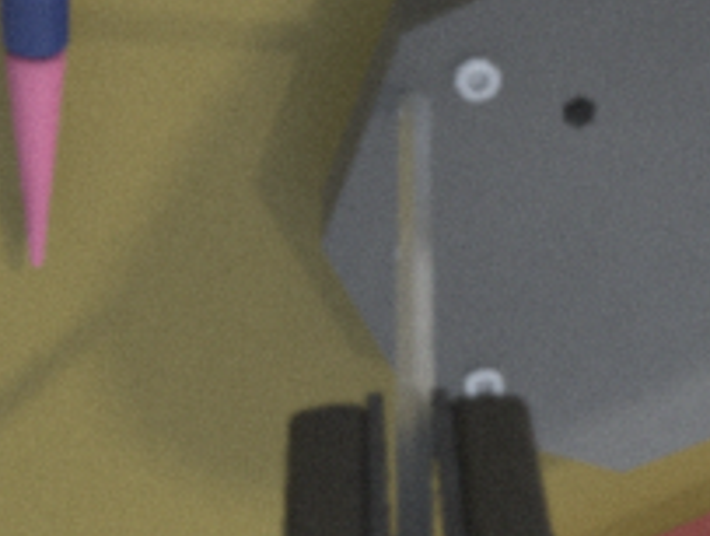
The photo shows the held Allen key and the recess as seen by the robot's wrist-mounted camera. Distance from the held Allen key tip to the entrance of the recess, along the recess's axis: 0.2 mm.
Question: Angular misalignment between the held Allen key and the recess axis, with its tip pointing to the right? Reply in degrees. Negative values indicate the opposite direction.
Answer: 3
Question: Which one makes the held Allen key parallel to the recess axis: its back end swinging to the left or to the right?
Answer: right
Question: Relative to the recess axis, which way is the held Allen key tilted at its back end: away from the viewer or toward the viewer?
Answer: away
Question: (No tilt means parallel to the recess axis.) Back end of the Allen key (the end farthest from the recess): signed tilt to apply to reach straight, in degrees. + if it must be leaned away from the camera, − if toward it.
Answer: -2°
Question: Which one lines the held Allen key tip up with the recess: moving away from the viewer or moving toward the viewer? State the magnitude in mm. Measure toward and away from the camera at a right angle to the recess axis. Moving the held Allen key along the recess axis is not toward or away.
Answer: away, 4.3 mm
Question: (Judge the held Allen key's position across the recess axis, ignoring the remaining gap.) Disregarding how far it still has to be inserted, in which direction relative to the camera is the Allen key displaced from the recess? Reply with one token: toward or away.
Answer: toward
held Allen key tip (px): x=414, y=103
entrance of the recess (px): x=579, y=112
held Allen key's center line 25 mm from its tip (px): x=414, y=256
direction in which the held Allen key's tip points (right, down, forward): [-0.01, -0.65, 0.76]
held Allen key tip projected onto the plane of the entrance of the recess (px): x=414, y=102
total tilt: 4°
